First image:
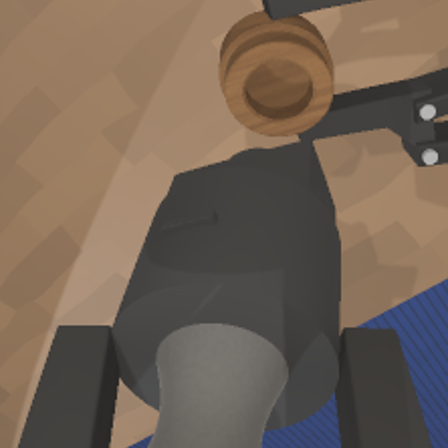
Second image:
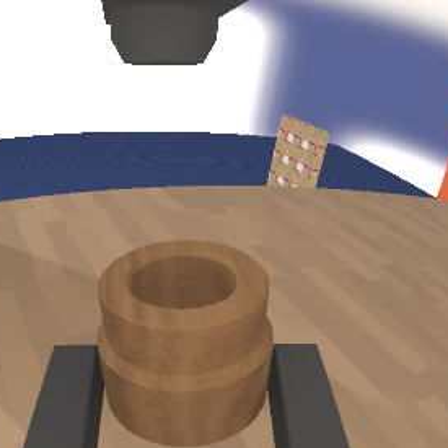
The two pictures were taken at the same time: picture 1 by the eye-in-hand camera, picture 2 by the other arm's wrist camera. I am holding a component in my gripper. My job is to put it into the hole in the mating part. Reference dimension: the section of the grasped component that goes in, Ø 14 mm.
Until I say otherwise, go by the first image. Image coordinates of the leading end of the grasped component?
(259, 170)
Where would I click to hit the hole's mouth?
(279, 91)
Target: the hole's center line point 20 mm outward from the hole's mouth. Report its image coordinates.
(285, 131)
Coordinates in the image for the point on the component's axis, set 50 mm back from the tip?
(221, 367)
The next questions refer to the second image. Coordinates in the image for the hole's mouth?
(183, 276)
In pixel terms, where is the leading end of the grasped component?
(163, 63)
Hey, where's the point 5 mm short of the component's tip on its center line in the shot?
(164, 28)
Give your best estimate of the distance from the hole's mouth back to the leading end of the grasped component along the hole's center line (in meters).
0.0306 m
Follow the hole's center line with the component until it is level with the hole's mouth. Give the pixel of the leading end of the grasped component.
(172, 256)
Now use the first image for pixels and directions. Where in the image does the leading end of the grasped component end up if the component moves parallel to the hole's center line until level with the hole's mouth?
(255, 103)
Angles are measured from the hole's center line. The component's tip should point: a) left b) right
a
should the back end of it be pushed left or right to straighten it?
right
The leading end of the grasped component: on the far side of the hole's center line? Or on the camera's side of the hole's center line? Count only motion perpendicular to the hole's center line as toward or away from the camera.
far side
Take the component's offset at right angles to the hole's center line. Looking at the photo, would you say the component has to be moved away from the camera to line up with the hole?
No
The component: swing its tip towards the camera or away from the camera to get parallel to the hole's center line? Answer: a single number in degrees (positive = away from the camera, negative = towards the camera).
-2
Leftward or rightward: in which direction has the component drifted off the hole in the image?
Leftward
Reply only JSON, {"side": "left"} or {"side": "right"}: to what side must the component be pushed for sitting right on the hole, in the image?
{"side": "right"}
